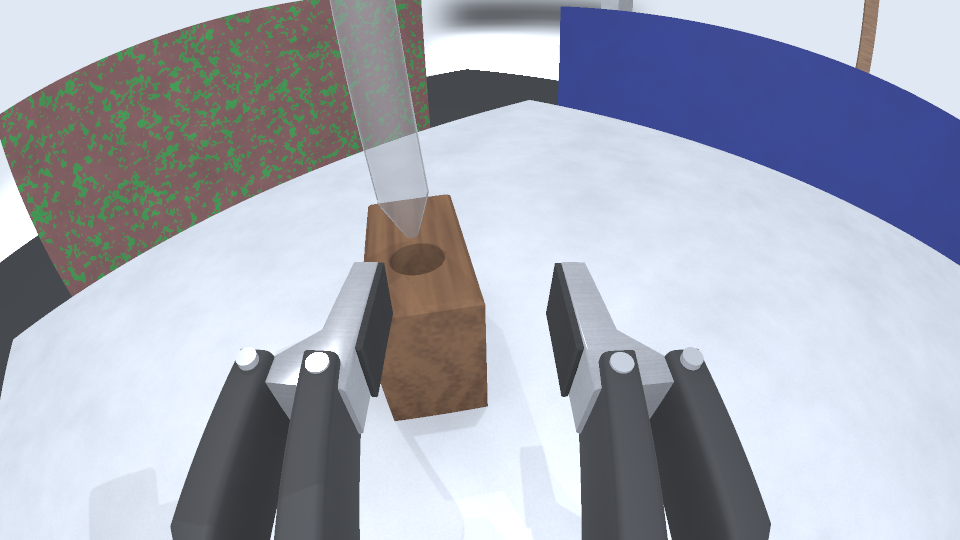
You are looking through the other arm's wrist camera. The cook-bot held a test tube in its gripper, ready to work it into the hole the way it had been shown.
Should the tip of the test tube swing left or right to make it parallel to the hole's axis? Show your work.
Tip at (412, 234)
50 mm back along its center line: (379, 89)
If it were straight, that would be at (393, 85)
The difference has a component of 14.6 px left
At about 3.57 px/mm, that's 14.6 / 3.57 = 4.1 mm
Its rear end leans asin(4.1 / 50) = 5° that way, so its tip points right
So: Left
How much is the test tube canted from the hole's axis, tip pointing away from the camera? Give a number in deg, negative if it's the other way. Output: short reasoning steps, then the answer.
If it were straight, the test tube would be seen about 59° from end-on
It's seen about 57° from end-on
Its rear end leans 59 - 57 = 2° towards the camera, so its tip points away from the camera
So: 2
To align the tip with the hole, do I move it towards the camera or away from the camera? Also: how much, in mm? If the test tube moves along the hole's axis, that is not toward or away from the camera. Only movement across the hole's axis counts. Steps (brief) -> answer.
Tip at (412, 234), hole at (417, 257)
Gap along the axis ≈ 5.5 mm
Pushed straight in, it lands at (414, 248)
Its miss has a component of 9.3 px away from the camera
Scale that way ≈ 1.64 px/mm
Offset = 9.3 / 1.64 = 5.7 mm
So: Towards, 5.7 mm
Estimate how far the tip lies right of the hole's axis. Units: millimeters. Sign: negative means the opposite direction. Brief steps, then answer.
Tip at (412, 234), hole at (417, 257)
Gap along the axis ≈ 5.5 mm
Pushed straight in, it lands at (414, 248)
Its miss has a component of 1.5 px left
Scale that way ≈ 2.95 px/mm
Offset = 1.5 / 2.95 = 0.5 mm
So: -0.5
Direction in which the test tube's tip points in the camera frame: [0.10, 0.76, 0.64]
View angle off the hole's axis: 56°
